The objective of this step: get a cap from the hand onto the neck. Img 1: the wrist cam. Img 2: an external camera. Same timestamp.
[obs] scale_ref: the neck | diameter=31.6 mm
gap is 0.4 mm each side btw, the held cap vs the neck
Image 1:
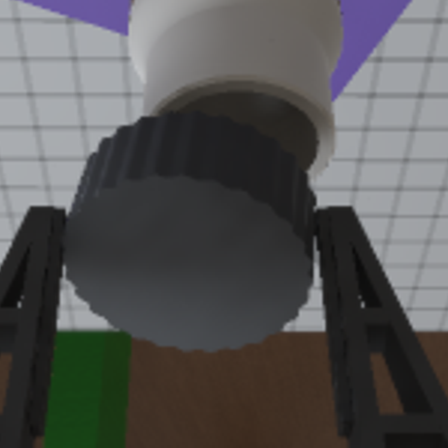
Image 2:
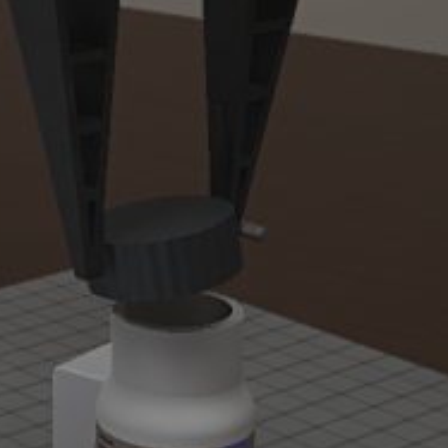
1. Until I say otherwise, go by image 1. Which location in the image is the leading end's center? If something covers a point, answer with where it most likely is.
(197, 204)
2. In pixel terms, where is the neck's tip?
(238, 148)
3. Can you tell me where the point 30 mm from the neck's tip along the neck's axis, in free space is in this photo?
(242, 306)
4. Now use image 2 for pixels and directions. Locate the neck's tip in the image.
(178, 307)
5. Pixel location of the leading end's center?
(165, 274)
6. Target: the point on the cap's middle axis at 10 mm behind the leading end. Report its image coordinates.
(158, 234)
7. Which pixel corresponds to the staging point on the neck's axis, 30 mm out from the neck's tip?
(181, 188)
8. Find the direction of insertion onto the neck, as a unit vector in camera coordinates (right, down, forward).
[0.01, 0.97, 0.24]
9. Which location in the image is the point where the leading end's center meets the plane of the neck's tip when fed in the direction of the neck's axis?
(164, 315)
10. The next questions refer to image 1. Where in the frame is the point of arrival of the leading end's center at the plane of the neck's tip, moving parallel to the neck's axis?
(197, 155)
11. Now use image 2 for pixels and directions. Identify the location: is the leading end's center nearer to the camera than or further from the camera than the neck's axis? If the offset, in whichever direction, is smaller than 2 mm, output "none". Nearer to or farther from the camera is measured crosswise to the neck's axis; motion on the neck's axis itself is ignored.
nearer
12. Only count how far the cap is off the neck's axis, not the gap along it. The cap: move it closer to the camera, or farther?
Farther
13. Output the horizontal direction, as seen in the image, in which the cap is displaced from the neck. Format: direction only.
left
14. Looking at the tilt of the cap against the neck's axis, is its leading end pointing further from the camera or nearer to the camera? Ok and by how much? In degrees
0°
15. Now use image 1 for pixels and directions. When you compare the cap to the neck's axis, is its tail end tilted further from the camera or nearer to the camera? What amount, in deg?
8° nearer
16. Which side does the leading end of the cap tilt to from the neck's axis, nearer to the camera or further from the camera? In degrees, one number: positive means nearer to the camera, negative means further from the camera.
-8
